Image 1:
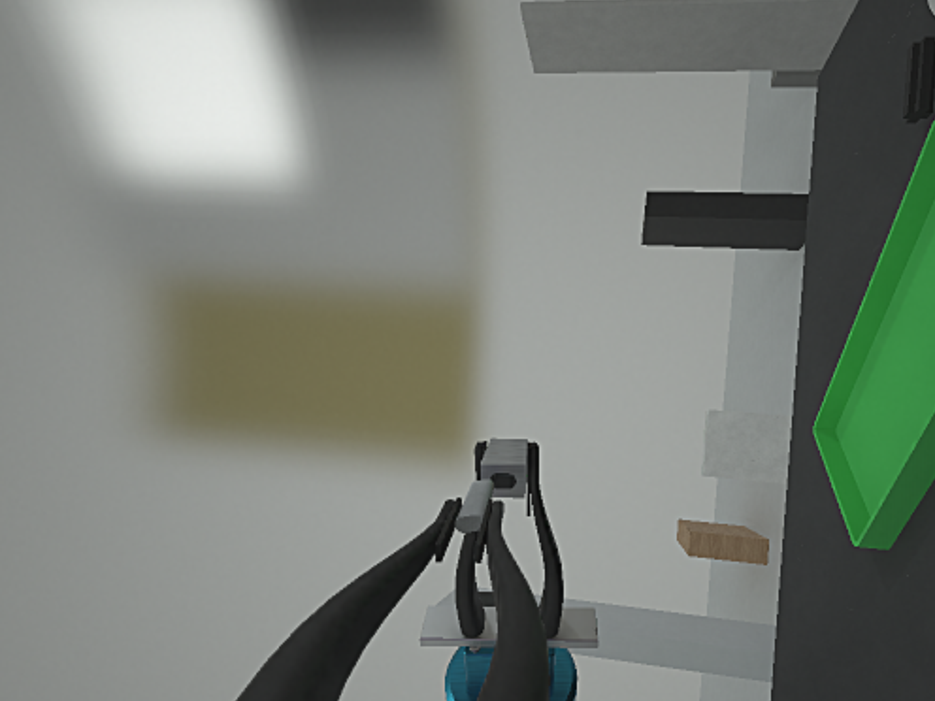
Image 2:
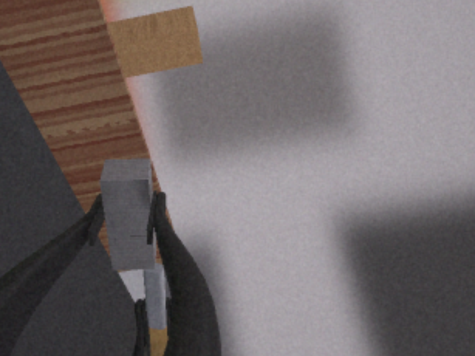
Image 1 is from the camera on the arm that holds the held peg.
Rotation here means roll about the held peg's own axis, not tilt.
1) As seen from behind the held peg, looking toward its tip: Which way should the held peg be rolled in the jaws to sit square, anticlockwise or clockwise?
Clockwise
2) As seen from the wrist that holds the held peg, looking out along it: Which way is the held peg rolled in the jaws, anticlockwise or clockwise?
Anticlockwise
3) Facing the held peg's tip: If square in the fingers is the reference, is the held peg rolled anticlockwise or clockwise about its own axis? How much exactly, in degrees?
Clockwise, 10.3°
